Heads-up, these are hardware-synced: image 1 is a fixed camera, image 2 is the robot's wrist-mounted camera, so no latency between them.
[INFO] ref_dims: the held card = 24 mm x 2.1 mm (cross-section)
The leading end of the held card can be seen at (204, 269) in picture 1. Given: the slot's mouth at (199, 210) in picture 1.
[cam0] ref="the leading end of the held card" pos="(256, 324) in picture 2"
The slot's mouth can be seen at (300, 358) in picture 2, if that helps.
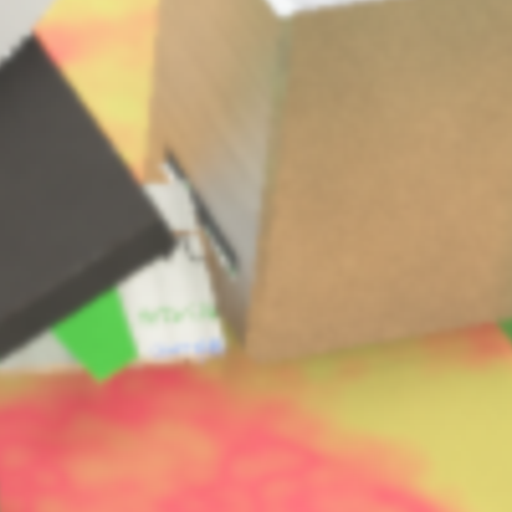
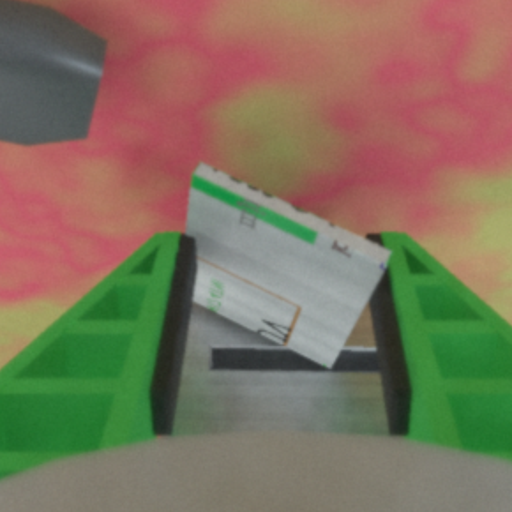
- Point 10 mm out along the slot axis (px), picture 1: (124, 223)
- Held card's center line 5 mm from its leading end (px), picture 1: (165, 272)
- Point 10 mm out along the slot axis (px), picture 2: (304, 328)
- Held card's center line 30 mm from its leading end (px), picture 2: (288, 221)
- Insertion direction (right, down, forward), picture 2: [-0.04, 0.58, 0.81]
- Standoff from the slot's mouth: 0.14 cm
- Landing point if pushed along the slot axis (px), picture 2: (256, 329)
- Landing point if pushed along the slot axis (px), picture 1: (214, 267)
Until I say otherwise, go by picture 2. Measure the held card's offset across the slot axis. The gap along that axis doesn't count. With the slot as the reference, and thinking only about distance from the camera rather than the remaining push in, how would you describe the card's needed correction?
Closer to the camera
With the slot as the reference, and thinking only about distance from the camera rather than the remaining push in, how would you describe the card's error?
Further from the camera than the target
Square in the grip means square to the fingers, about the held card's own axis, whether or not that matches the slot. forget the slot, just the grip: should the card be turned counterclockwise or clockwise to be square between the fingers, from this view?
counterclockwise
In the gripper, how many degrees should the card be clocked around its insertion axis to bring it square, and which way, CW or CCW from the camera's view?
25° CCW
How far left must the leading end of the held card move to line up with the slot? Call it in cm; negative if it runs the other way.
-0.66
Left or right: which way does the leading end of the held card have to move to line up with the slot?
Right
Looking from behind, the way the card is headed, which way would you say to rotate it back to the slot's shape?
Counterclockwise.
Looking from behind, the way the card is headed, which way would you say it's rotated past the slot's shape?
Clockwise.
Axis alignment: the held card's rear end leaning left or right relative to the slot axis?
Right
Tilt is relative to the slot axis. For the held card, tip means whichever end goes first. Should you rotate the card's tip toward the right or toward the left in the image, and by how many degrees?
Toward the right, 6°
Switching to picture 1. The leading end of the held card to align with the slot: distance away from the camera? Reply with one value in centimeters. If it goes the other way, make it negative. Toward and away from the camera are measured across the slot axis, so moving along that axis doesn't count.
+0.21
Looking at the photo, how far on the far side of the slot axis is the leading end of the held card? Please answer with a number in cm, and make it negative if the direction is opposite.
-0.21
